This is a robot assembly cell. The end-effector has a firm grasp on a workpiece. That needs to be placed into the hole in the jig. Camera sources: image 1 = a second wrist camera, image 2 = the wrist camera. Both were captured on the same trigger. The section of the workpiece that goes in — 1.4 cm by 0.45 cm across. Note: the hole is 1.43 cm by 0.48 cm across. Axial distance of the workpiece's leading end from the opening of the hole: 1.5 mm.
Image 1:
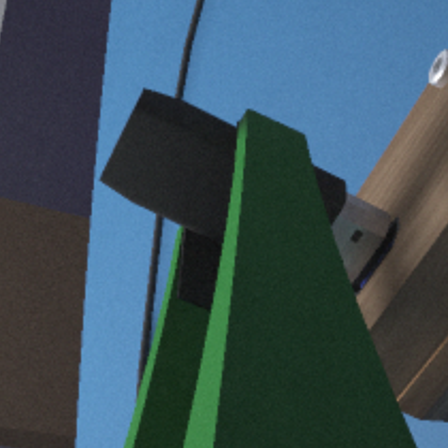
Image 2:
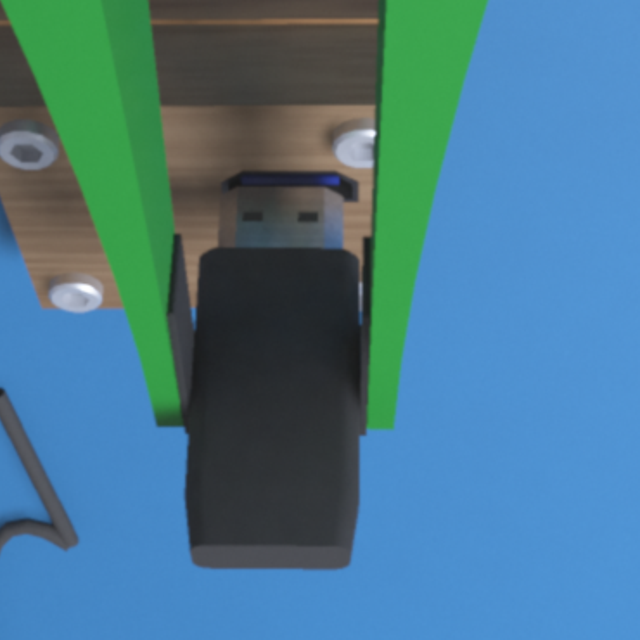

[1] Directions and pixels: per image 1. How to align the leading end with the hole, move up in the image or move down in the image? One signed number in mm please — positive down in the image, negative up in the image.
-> 0.8
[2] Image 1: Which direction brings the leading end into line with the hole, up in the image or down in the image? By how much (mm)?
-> down, 0.8 mm
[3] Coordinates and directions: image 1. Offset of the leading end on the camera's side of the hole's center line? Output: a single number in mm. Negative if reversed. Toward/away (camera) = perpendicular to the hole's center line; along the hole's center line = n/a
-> 0.5
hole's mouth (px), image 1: (373, 261)
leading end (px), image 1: (368, 253)
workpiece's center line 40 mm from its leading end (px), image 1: (143, 145)
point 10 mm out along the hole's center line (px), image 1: (320, 235)
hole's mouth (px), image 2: (290, 186)
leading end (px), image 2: (281, 196)
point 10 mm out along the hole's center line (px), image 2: (288, 260)
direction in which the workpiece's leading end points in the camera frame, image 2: [0.01, -0.88, 0.48]
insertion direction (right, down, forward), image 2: [0.01, -0.88, 0.48]
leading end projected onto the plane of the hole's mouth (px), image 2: (282, 186)
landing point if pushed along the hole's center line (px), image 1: (376, 257)
